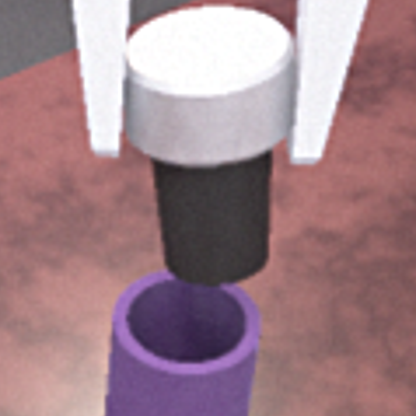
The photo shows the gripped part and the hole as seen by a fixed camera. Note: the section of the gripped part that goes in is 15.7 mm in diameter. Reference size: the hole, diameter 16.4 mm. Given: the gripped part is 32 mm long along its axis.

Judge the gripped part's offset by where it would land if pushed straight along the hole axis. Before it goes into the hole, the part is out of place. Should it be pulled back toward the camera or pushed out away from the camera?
Pulled back
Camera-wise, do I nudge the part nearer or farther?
nearer
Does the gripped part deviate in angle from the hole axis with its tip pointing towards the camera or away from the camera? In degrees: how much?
Towards, 11 degrees
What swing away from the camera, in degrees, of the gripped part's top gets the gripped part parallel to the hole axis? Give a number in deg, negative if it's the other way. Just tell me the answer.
-11
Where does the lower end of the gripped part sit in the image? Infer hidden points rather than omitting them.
(216, 257)
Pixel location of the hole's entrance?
(186, 320)
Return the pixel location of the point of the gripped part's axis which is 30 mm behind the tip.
(206, 57)
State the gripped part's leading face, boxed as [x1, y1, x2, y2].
[164, 230, 269, 286]
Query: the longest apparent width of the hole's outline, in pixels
121 px
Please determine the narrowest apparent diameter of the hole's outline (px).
85 px
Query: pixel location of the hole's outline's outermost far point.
(191, 278)
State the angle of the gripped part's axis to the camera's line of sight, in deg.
58 degrees
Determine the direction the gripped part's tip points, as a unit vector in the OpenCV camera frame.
[0.14, 0.79, 0.60]
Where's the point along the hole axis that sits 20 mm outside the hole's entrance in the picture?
(199, 213)
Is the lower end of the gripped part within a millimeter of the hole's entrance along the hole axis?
No
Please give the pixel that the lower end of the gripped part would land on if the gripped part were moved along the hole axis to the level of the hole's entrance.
(209, 311)
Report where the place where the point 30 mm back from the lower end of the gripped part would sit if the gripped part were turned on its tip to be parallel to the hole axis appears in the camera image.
(238, 84)
